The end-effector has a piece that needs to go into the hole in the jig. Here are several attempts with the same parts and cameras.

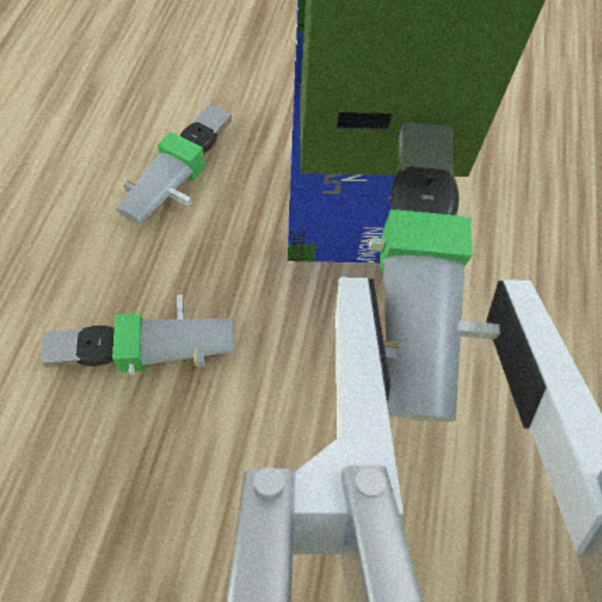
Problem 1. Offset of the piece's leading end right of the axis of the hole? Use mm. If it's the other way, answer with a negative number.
+14.8

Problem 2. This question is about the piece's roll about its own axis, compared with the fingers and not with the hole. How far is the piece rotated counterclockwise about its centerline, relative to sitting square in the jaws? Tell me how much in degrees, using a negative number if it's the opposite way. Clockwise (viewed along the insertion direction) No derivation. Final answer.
+0.3

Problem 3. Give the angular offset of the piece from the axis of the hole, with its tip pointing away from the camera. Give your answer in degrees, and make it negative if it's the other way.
-5.7

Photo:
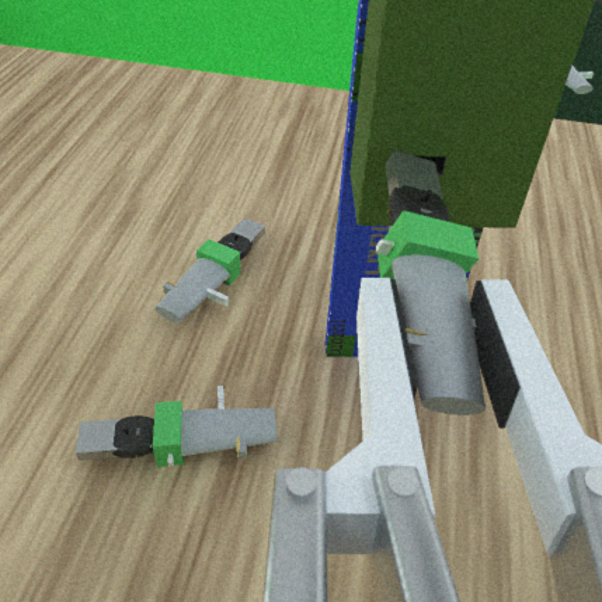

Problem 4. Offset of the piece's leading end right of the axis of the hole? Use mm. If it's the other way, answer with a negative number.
-2.4

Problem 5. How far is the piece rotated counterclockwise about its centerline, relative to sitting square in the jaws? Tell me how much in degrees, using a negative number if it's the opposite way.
-17.3

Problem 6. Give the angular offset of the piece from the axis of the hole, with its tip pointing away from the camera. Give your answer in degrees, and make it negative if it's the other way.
-6.7

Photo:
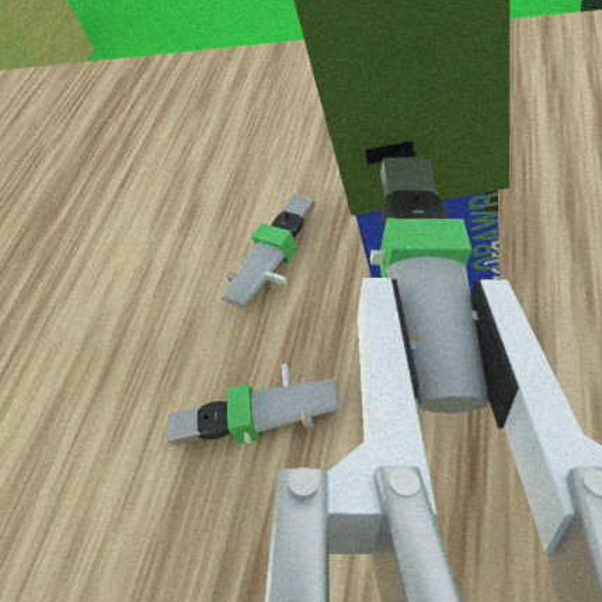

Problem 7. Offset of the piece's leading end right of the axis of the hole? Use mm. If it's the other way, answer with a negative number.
+3.3

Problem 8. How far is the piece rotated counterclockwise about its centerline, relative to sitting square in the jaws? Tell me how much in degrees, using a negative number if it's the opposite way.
0.0

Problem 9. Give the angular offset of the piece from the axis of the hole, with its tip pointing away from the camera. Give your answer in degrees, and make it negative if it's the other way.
0.0

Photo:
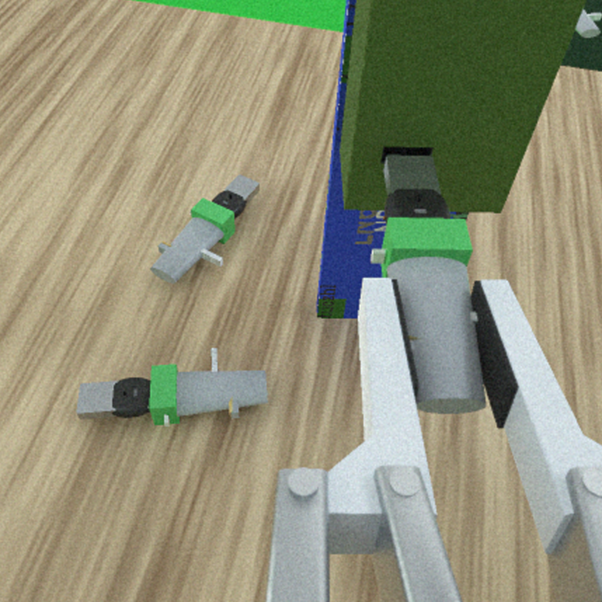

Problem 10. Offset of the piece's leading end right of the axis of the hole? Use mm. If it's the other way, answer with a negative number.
0.0

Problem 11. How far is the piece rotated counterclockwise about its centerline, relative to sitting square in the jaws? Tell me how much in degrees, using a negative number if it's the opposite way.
0.0

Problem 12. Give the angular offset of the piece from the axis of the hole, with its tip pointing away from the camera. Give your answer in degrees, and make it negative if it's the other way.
0.0
